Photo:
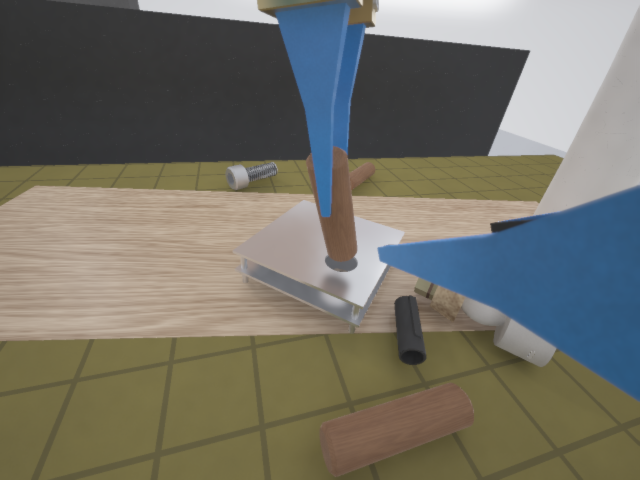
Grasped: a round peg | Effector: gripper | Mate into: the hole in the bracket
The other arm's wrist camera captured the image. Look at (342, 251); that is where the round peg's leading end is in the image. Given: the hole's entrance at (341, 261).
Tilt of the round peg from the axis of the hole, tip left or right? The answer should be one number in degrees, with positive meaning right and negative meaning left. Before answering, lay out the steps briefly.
Tip at (342, 251)
50 mm back along its center line: (333, 200)
If it were straight, that would be at (351, 188)
The difference has a component of 15.7 px left
At about 1.61 px/mm, that's 15.7 / 1.61 = 9.8 mm
Its rear end leans asin(9.8 / 50) = 11° that way, so its tip points right
Answer: 11
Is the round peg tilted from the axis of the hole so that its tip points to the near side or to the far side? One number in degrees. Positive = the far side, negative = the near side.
17
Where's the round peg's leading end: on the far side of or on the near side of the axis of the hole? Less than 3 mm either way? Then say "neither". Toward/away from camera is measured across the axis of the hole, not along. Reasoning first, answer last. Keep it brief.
Tip at (342, 251), hole at (341, 261)
Gap along the axis ≈ 14.1 mm
Pushed straight in, it lands at (340, 265)
Its miss has a component of 4.8 px to the near side
Scale that way ≈ 0.81 px/mm
Offset = 4.8 / 0.81 = 5.9 mm
Answer: near side
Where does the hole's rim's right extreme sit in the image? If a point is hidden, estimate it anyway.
(357, 263)
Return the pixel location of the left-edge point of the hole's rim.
(324, 258)
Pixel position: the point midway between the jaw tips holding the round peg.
(334, 203)
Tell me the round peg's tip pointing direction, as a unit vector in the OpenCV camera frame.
[0.16, 0.64, 0.75]
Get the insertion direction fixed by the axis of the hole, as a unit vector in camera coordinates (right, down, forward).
[-0.08, 0.82, 0.56]
